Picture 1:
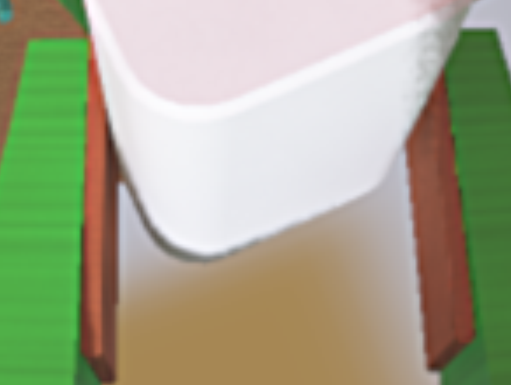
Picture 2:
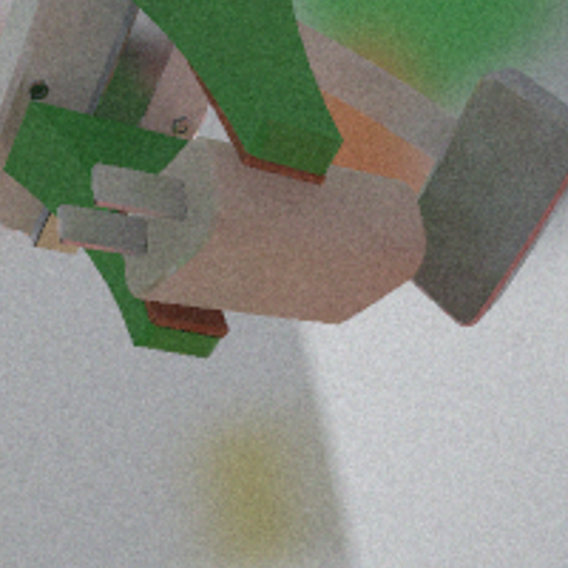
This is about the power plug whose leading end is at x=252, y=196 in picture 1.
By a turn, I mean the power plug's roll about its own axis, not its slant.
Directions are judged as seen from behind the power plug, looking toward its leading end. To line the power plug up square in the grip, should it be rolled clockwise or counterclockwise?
Clockwise
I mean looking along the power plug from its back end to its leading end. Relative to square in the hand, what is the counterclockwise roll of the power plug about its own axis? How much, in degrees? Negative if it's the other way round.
23.7
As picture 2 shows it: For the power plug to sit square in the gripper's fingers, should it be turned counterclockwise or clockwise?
Counterclockwise
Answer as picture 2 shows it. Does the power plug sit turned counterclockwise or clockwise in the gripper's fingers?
Clockwise
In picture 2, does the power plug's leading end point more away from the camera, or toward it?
Toward
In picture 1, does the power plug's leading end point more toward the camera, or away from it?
Away
